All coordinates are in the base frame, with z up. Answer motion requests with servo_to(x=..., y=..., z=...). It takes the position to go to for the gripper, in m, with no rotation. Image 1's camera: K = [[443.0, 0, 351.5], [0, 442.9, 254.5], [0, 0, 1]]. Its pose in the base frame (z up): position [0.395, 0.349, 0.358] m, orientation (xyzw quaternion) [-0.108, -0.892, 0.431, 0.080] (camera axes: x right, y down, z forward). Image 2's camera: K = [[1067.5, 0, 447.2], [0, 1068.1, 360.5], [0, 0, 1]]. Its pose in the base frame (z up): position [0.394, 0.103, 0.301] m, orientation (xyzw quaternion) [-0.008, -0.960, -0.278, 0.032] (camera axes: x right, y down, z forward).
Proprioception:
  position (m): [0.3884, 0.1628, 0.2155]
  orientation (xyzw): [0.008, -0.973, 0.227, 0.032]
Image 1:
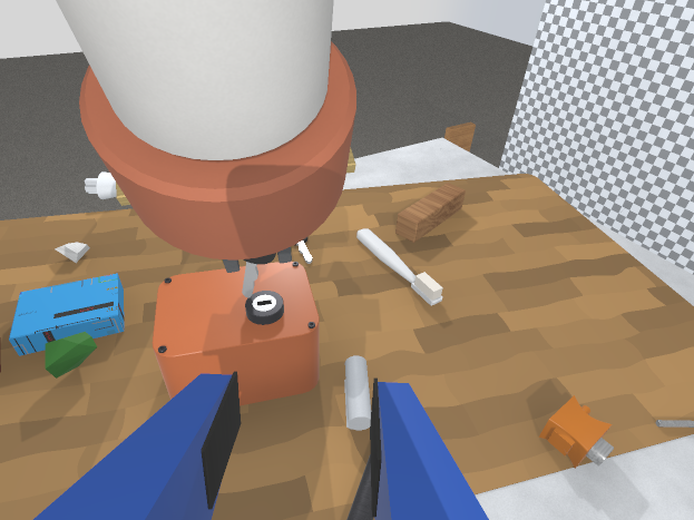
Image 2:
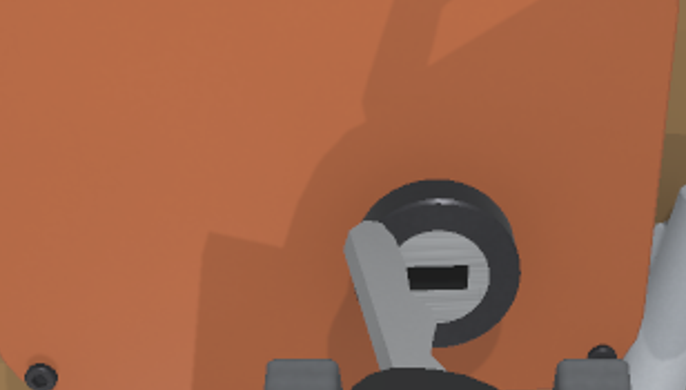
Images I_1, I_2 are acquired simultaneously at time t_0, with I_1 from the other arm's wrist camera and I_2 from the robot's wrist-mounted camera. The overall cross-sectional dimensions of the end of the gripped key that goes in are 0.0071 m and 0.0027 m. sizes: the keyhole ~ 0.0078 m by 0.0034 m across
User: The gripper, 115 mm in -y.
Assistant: servo_to(x=0.3884, y=0.0478, z=0.2155)
